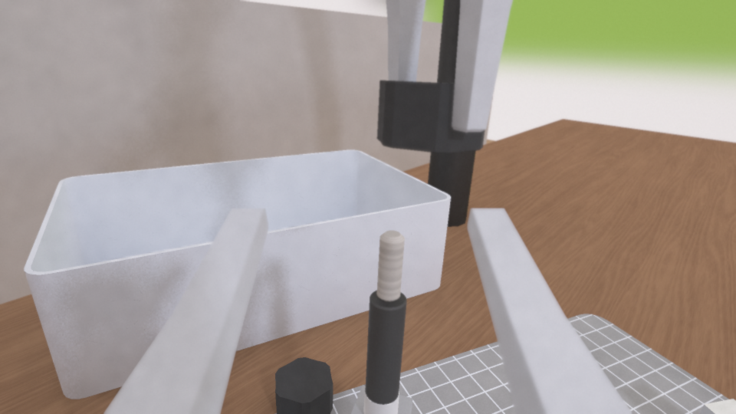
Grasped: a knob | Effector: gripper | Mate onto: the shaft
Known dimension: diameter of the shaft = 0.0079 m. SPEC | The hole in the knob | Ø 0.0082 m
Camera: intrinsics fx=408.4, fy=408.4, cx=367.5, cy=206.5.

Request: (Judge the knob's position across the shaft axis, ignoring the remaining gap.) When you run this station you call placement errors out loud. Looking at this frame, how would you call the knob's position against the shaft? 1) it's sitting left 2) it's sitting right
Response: 2

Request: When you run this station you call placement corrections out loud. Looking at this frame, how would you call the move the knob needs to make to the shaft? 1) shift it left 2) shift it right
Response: 1

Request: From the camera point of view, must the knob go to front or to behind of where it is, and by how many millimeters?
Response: To front, 4.6 mm

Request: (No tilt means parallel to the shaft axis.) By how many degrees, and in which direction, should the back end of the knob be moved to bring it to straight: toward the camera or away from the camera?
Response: 4.5°, toward the camera

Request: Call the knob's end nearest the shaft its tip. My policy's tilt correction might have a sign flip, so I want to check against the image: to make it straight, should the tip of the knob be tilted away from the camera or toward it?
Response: The tip should be tilted away from the camera.
